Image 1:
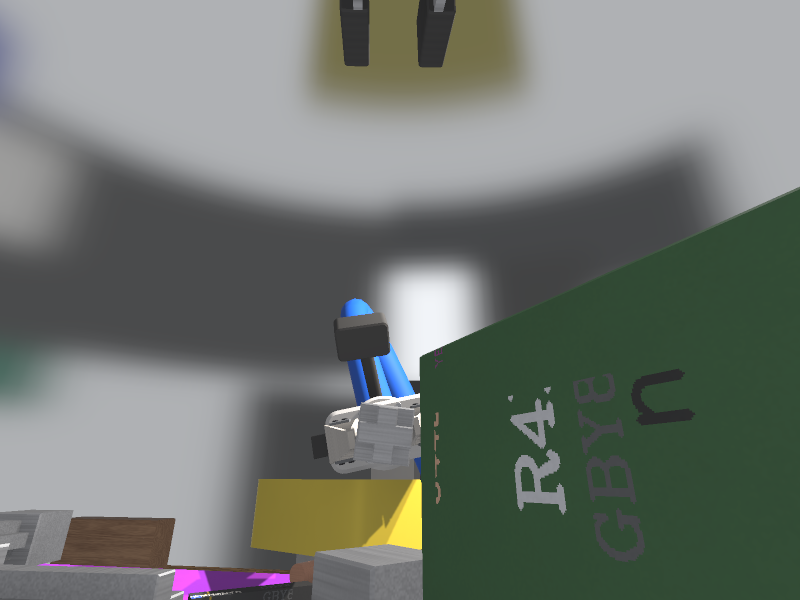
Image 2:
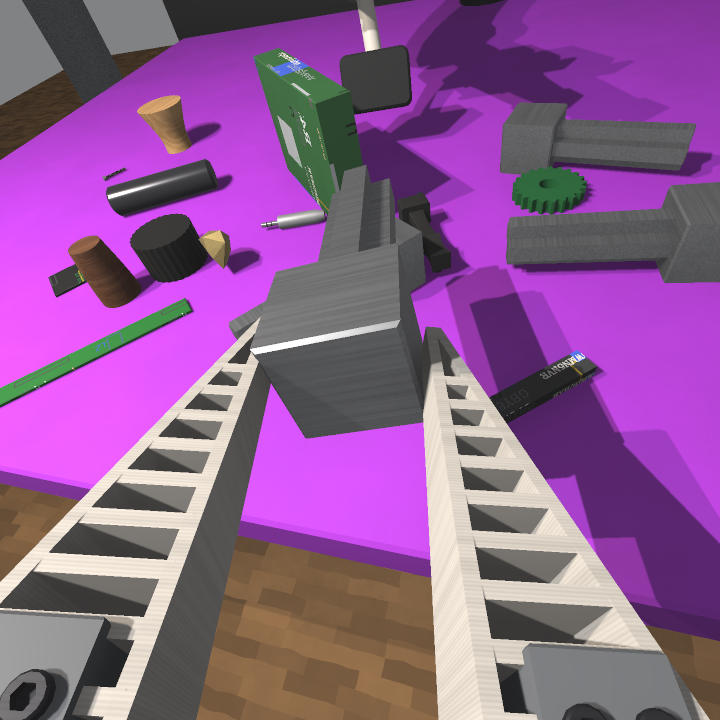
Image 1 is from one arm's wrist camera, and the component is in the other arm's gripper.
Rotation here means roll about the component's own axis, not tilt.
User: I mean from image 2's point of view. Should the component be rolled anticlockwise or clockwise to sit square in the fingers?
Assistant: clockwise
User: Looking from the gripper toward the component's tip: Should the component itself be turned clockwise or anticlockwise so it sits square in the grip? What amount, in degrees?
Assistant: clockwise, 18°
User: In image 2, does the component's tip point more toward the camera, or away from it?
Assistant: away
